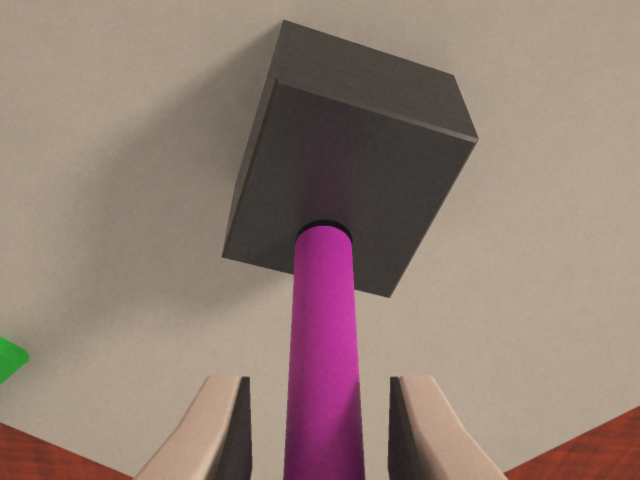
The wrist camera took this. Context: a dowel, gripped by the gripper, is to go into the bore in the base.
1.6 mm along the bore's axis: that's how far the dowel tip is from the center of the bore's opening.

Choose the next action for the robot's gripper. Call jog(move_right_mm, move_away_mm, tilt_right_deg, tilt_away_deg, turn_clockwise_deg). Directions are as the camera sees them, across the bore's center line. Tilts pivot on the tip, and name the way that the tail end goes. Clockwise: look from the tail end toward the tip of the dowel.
jog(0.2, 0.0, 0, 0, 0)
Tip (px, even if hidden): [323, 246]
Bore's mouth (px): [324, 242]
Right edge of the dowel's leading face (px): [349, 246]
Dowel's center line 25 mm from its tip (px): [323, 320]
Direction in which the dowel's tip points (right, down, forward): [0.00, -0.63, 0.78]
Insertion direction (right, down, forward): [0.00, -0.63, 0.78]
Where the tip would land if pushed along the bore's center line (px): [323, 242]
